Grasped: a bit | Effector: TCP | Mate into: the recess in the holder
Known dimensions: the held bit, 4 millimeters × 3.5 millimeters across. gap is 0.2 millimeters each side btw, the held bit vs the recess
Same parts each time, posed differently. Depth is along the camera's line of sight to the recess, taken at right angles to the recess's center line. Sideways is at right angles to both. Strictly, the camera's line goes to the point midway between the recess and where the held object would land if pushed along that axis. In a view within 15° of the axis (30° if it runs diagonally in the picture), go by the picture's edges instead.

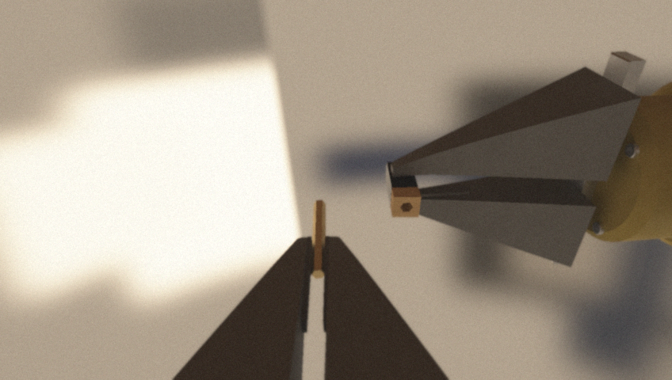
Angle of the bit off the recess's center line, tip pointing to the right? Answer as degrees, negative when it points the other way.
-1
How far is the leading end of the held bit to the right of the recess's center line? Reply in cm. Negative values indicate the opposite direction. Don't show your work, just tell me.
-2.92
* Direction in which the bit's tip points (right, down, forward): [-0.03, -0.56, 0.83]

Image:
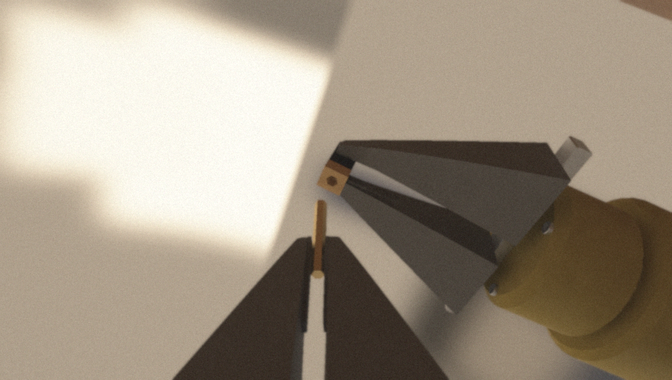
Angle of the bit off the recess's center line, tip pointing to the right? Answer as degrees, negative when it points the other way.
-15
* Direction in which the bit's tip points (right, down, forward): [-0.01, -0.56, 0.83]

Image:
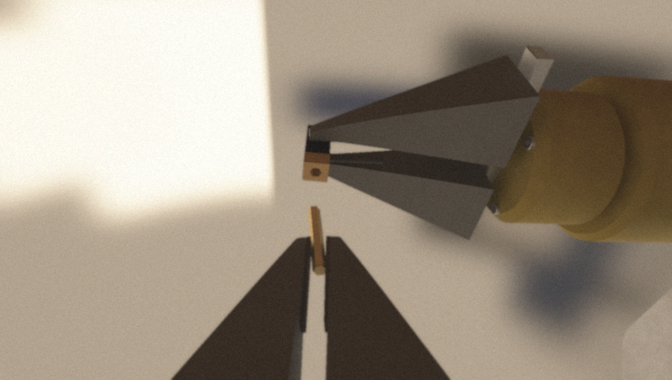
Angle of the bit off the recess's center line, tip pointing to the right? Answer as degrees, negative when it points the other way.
-5
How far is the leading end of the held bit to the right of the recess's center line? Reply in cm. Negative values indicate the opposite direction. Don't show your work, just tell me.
+0.05
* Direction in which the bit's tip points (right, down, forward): [-0.10, -0.46, 0.88]

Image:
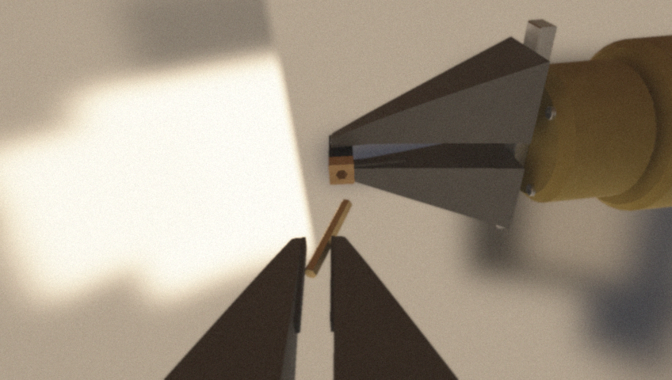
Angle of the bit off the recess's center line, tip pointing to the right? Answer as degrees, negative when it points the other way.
+20
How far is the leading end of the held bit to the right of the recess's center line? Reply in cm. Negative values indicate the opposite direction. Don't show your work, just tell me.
+0.15
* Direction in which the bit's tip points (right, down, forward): [0.32, -0.57, 0.76]

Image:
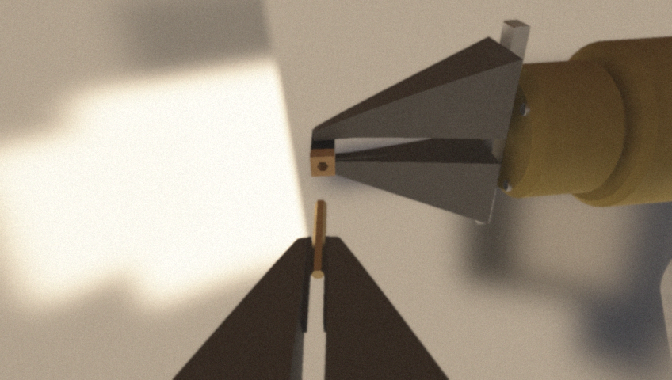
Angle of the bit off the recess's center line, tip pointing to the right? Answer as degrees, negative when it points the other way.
0
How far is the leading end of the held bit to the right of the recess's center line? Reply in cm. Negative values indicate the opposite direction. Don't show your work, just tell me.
0.00
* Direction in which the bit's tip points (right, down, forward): [-0.01, -0.56, 0.83]

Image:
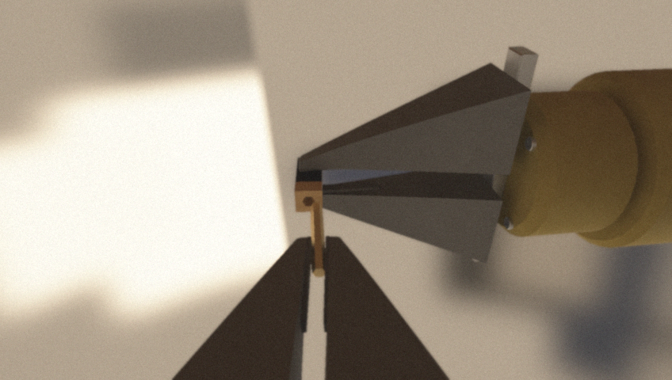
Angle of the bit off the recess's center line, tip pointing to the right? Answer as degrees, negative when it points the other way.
-2
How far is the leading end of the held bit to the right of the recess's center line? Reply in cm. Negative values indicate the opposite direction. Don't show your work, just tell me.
+0.27
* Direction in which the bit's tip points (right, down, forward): [-0.07, -0.51, 0.85]
